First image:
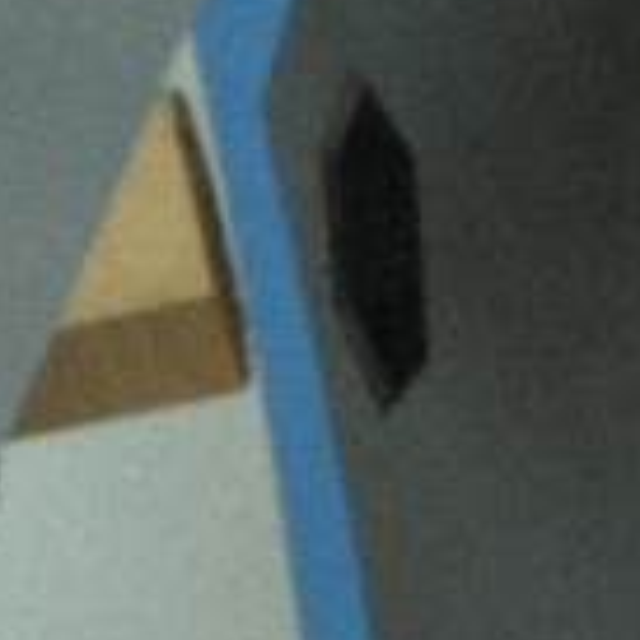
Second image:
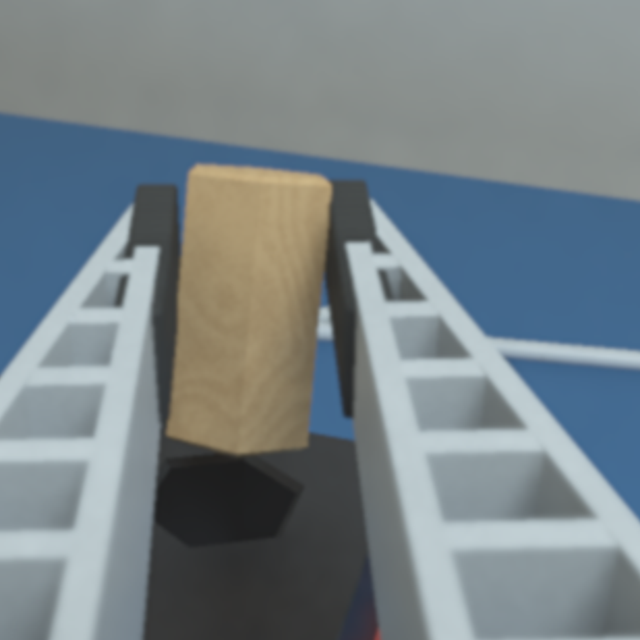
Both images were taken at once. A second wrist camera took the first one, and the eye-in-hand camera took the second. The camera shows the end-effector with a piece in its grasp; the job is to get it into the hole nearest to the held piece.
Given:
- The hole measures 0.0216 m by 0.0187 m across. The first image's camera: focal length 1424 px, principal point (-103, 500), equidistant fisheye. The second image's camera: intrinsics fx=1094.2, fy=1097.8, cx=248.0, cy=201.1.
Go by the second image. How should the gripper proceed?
Swing the piece's back end 4° left and 15° toward the camera, pivoting on its leading end. Roll it 18° clockwise, as seen from its back end. Shift the piece 2.1 mm left. Then slide it straight in.
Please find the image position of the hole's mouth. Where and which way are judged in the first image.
(369, 242)
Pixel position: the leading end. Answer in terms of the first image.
(220, 232)
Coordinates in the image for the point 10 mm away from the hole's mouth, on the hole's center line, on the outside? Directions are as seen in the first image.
(219, 258)
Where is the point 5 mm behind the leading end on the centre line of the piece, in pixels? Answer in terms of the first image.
(145, 250)
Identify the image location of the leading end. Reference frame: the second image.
(236, 434)
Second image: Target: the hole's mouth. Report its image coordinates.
(220, 495)
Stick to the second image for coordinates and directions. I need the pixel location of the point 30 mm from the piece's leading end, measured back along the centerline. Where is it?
(256, 209)
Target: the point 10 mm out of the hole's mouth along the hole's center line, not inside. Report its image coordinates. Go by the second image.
(220, 430)
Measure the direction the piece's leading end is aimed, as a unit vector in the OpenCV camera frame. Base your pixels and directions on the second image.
[-0.09, 0.99, 0.08]
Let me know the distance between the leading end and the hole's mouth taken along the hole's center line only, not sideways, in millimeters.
9.5 mm
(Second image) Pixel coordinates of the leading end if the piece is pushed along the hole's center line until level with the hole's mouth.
(235, 496)
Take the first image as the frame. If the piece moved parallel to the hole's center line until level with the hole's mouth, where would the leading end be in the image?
(361, 218)
